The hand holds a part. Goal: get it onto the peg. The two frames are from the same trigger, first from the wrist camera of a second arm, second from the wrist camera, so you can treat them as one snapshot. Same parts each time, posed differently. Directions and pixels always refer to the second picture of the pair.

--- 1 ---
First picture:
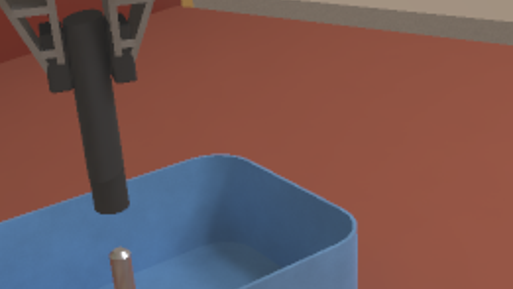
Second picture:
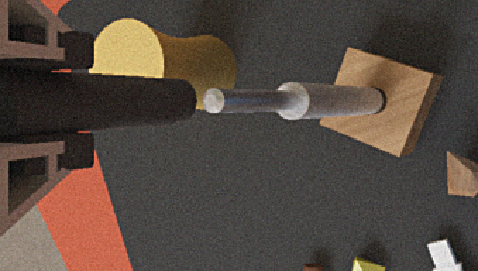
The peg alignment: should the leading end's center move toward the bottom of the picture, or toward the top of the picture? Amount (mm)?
0.0 mm
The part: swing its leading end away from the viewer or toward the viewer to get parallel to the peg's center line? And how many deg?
0°
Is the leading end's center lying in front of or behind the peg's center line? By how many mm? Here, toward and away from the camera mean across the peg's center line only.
0.0 mm
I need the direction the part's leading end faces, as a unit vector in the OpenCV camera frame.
[0.59, 0.00, 0.81]

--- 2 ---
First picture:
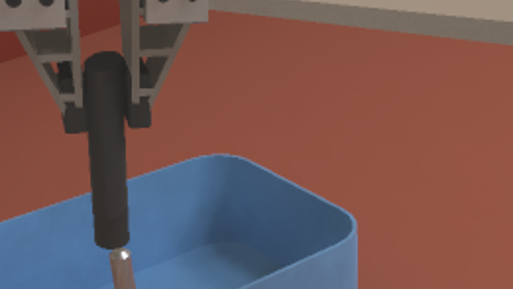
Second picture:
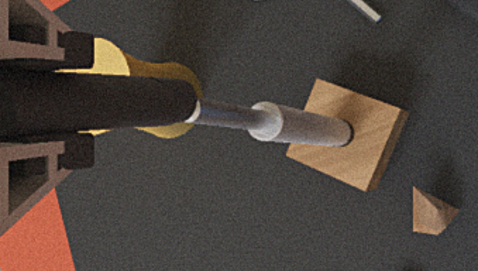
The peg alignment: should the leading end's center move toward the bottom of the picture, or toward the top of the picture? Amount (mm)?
Down, 1.7 mm
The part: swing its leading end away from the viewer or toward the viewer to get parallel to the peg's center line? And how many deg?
Away, 3°
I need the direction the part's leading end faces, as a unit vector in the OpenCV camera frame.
[0.59, 0.00, 0.81]
